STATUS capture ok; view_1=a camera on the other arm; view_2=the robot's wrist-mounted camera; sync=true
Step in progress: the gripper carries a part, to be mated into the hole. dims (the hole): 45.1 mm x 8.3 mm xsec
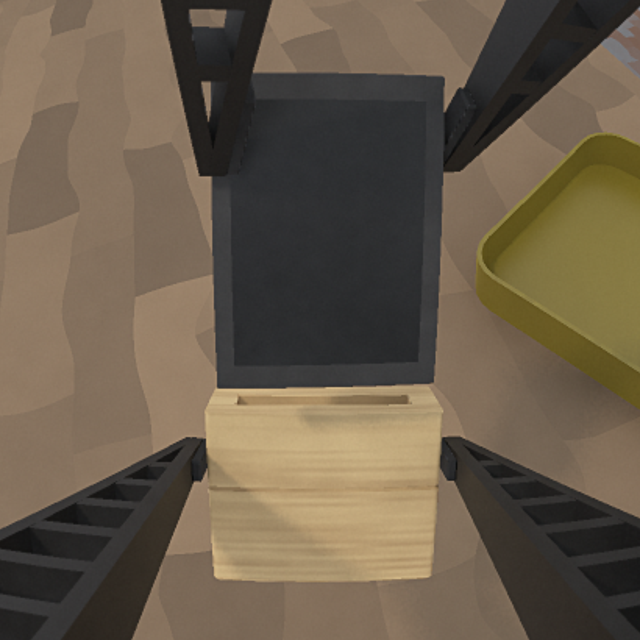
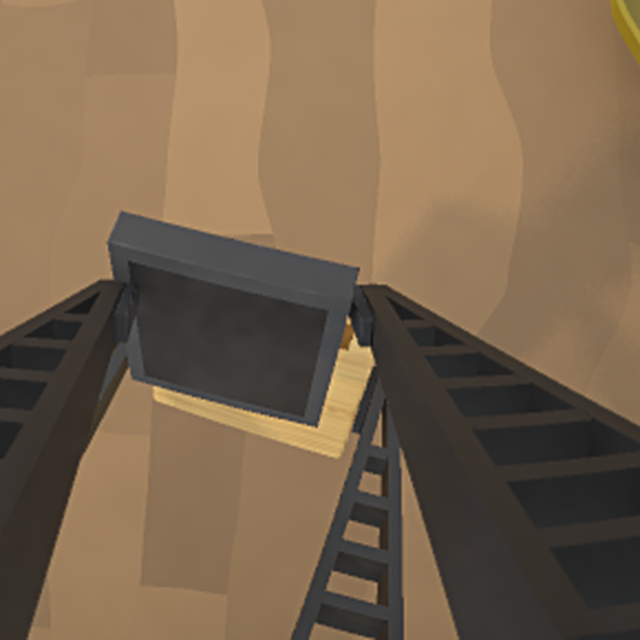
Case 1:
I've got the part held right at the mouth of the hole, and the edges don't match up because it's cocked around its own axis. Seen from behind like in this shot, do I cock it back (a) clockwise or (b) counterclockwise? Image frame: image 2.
a

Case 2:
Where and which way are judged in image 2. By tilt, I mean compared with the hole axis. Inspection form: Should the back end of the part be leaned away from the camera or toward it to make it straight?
The back end should be leaned 6° away from the camera.

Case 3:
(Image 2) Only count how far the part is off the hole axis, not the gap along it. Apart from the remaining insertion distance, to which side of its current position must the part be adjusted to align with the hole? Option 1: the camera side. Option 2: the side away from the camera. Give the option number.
2

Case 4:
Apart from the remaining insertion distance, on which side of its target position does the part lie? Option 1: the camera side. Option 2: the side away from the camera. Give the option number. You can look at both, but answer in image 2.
1

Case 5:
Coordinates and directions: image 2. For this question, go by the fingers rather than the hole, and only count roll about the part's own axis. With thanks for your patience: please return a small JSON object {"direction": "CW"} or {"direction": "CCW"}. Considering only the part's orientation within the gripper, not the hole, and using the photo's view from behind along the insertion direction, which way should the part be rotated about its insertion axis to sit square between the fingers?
{"direction": "CCW"}

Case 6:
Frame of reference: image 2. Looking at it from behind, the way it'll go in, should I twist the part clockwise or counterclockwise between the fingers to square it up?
counterclockwise

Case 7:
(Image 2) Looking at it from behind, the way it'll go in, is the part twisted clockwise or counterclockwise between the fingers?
clockwise

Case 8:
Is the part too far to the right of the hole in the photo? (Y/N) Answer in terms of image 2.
N

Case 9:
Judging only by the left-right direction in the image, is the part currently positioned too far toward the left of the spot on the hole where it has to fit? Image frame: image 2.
Yes

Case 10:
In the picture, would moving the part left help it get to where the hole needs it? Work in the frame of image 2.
No
